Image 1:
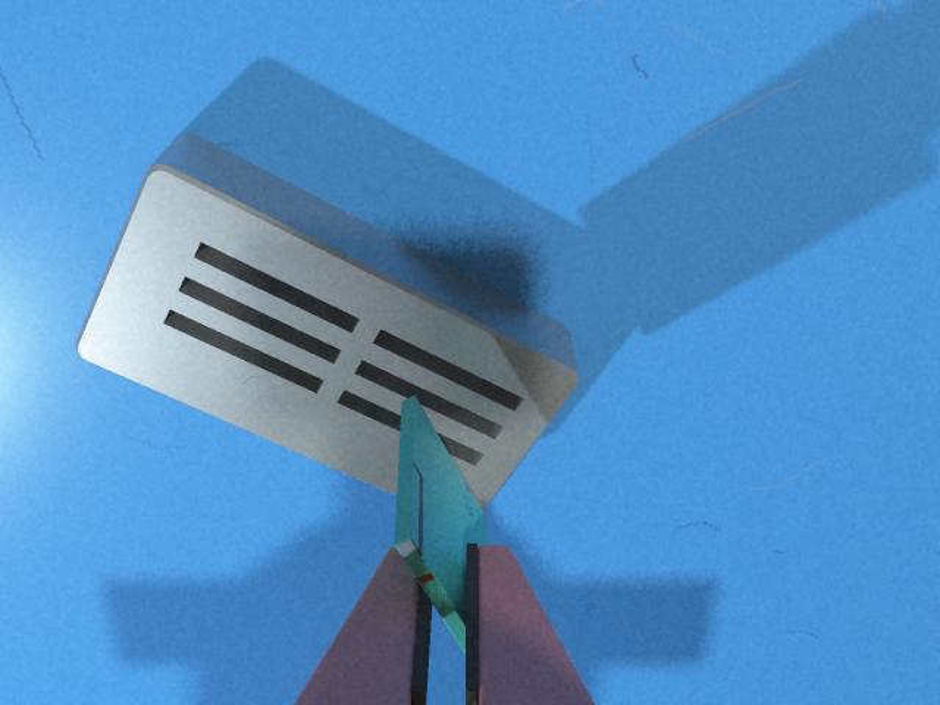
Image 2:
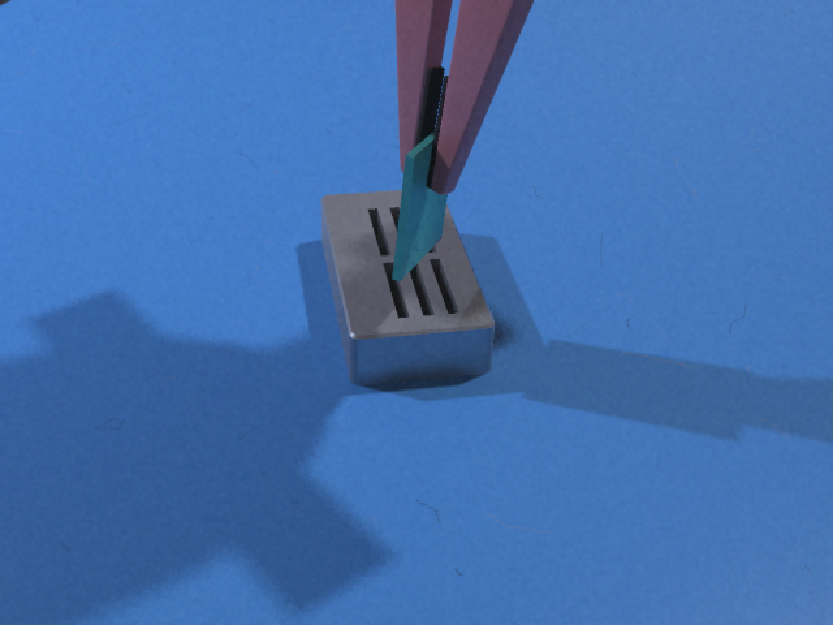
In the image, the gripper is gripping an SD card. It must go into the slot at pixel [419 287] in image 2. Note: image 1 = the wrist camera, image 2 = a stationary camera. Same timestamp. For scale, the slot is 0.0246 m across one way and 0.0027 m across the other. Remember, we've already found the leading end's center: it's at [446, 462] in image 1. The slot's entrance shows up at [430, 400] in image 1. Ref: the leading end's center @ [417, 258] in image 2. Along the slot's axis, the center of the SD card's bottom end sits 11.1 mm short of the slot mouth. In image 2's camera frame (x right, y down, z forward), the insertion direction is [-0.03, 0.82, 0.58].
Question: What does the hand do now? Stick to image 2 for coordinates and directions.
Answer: Swing the SD card's rear end 5 deg to the left, pivoting on its leading end. Twist it 35 deg anticlockwise, as seen from its rear end. Move the SD card 0.8 mm to the right and 4.2 mm further from the camera. Then guide it straight in.
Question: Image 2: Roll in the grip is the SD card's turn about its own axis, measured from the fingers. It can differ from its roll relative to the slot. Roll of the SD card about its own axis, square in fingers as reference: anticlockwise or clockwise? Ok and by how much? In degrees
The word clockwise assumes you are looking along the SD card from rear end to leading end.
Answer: Anticlockwise, 25 deg
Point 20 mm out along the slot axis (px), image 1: [425, 483]
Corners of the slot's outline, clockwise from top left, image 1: [362, 359], [503, 426], [494, 439], [354, 373]
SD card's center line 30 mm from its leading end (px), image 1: [450, 604]
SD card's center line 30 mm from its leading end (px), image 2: [431, 144]
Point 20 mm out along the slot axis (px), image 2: [422, 217]
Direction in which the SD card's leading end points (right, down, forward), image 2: [-0.11, 0.82, 0.56]
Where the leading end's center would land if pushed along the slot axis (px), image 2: [416, 296]
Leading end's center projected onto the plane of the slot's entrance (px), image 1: [447, 418]
